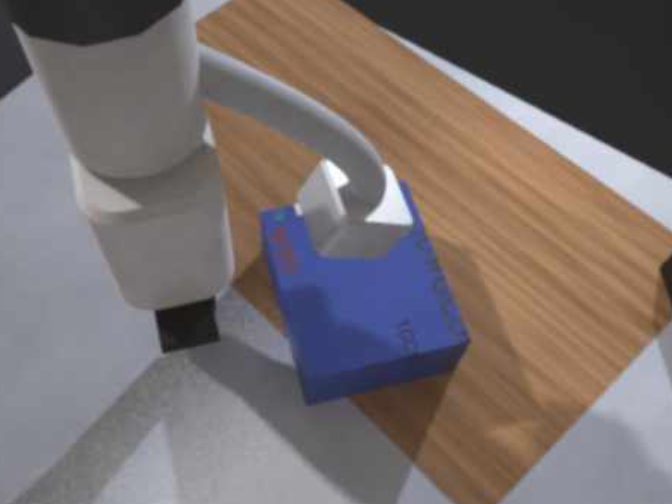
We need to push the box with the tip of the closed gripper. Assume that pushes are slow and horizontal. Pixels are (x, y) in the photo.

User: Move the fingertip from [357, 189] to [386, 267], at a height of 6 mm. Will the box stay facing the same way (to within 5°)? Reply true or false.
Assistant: false
